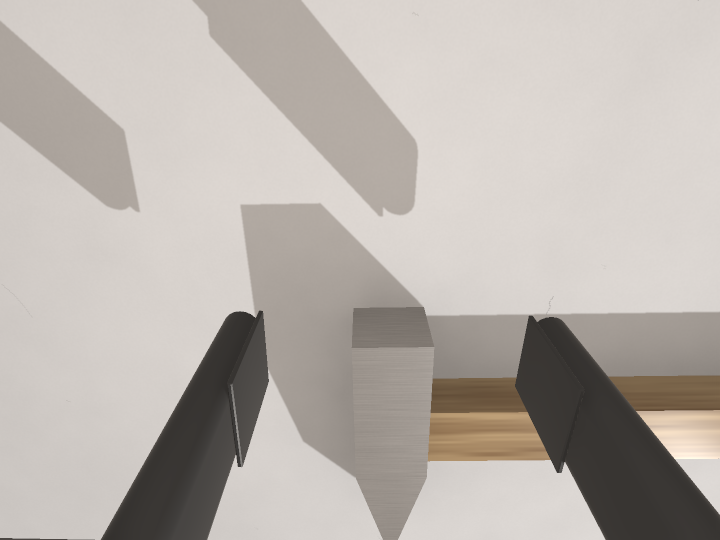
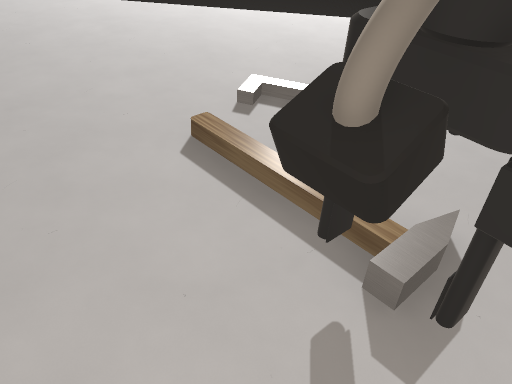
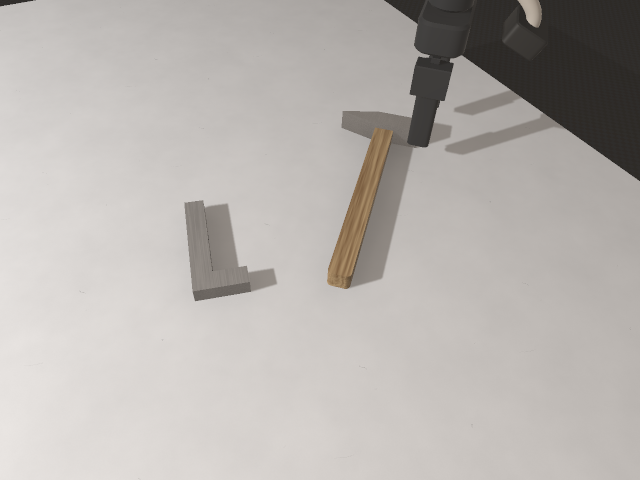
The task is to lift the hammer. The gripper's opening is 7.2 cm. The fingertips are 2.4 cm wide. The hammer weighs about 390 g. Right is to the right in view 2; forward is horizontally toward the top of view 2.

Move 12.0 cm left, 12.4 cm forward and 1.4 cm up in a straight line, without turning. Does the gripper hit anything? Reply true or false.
false
